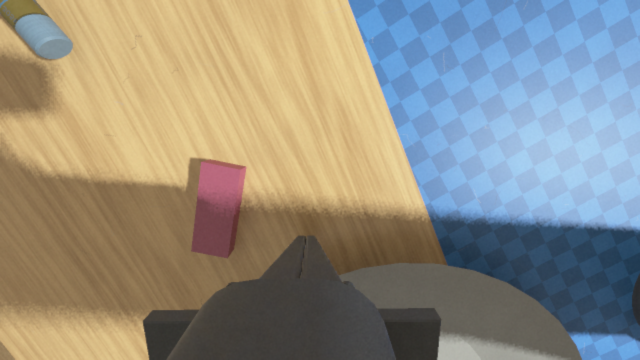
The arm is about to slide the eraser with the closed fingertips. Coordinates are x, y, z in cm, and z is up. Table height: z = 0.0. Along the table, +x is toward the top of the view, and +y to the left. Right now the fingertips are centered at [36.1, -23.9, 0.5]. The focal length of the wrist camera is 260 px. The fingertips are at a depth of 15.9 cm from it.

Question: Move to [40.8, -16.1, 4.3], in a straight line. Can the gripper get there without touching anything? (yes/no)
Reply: yes

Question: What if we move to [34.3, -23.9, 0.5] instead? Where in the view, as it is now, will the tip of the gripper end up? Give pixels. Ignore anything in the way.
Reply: [306, 267]

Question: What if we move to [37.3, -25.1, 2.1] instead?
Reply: [328, 231]

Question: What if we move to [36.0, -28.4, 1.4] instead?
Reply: [383, 248]

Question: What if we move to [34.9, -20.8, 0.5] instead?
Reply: [258, 258]
